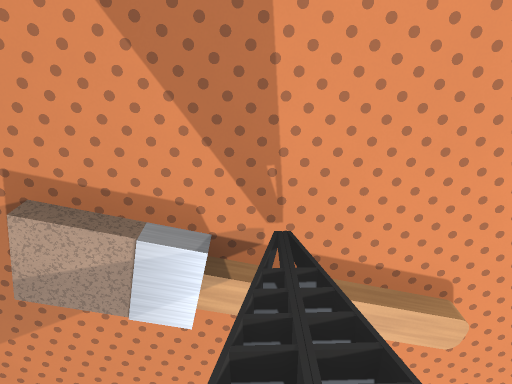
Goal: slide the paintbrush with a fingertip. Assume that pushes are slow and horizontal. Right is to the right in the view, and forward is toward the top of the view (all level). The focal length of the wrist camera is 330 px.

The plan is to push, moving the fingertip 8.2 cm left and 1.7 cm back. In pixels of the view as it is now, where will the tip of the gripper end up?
(76, 276)

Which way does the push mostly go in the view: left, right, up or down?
left

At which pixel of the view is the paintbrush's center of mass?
(216, 284)

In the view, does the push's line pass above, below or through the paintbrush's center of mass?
Above it

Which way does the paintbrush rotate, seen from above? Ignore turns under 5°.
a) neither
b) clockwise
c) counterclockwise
c
